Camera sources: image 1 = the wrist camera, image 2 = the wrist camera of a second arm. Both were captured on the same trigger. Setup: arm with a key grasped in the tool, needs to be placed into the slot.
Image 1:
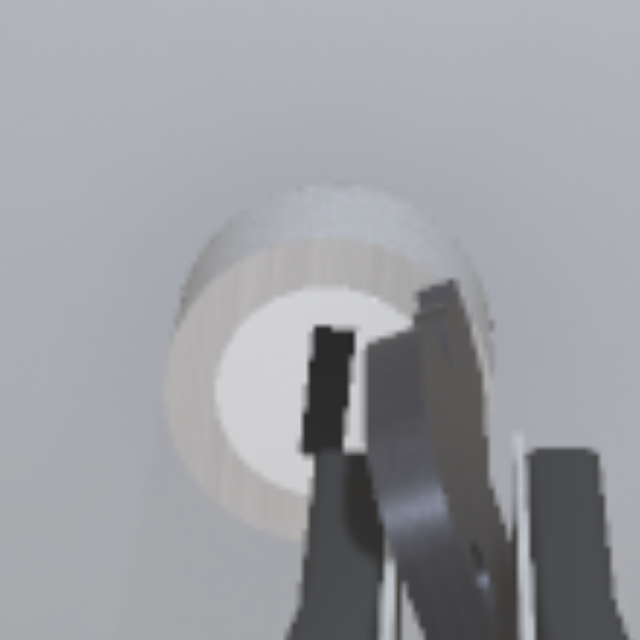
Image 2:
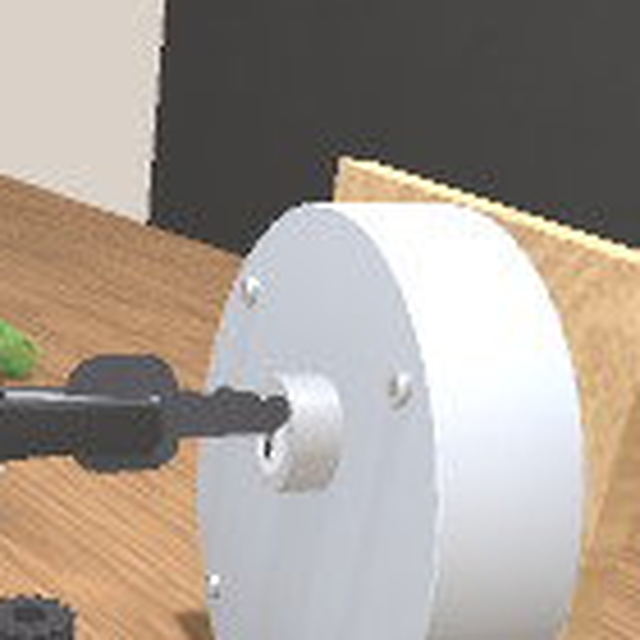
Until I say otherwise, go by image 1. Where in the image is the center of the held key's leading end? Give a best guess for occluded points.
(444, 301)
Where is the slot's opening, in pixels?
(327, 392)
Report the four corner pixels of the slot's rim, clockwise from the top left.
(313, 325), (356, 329), (341, 459), (299, 455)
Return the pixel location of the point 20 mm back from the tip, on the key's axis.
(448, 440)
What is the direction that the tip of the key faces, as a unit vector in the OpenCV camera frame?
[-0.02, -0.19, 0.98]
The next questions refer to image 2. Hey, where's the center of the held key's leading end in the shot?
(288, 408)
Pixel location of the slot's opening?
(270, 435)
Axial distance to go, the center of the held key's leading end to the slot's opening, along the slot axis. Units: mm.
0.3 mm
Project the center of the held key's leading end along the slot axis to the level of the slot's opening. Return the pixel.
(289, 408)
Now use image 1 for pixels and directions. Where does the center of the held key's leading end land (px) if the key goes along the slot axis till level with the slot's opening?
(444, 299)
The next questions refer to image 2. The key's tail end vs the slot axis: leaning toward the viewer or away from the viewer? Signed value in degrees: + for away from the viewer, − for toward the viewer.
-1.0
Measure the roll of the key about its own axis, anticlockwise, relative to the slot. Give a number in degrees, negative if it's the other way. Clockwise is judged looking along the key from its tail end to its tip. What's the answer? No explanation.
24.9
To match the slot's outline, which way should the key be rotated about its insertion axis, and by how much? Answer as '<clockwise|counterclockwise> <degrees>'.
clockwise 24.9
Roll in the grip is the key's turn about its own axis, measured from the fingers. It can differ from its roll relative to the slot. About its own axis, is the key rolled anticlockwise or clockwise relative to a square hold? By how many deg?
anticlockwise, 18.5°
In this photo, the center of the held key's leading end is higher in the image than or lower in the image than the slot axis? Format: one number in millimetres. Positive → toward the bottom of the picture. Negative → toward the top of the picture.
-4.6
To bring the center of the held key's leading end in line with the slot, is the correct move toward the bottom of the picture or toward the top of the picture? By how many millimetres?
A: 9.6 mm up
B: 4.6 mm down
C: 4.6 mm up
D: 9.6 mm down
B
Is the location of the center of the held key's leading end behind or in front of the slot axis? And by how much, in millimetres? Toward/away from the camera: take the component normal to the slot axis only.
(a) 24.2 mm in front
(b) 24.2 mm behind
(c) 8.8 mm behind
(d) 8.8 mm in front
d
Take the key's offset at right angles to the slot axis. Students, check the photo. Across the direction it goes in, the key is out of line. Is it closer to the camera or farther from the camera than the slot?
Closer
